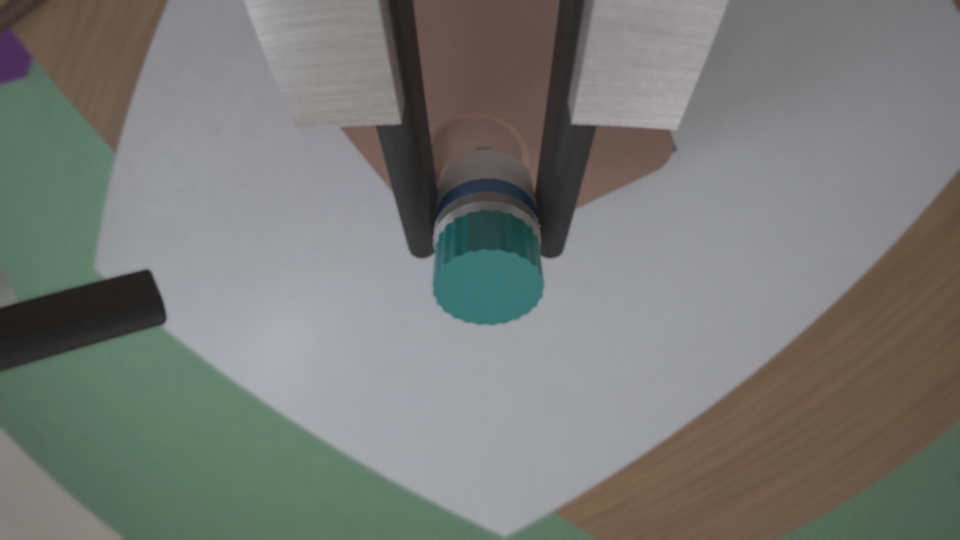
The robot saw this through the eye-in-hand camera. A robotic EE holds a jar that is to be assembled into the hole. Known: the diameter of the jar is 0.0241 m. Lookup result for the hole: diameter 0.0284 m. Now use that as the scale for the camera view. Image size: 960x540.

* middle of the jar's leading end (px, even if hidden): (485, 182)
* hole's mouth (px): (475, 162)
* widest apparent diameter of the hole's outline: 94 px
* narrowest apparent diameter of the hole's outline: 83 px
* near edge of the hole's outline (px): (476, 119)
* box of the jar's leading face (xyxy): [447, 149, 523, 212]
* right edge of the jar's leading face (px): (523, 182)
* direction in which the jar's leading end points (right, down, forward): [-0.02, -0.71, 0.70]
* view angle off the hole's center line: 27°
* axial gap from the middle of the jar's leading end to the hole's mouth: 21.0 mm
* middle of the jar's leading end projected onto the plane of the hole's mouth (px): (485, 148)
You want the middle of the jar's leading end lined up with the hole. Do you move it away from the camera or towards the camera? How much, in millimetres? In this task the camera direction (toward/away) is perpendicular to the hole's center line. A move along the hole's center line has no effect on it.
4.9 mm away
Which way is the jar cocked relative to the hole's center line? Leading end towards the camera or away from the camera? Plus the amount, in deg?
6° towards
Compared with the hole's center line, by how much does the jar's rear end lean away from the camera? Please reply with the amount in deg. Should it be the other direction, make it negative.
6
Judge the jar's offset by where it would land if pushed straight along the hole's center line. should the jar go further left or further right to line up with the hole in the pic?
further left
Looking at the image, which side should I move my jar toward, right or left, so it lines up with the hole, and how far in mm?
Left, 2.9 mm
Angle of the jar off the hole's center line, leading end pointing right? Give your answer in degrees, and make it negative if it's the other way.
-1
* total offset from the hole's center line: 5.7 mm
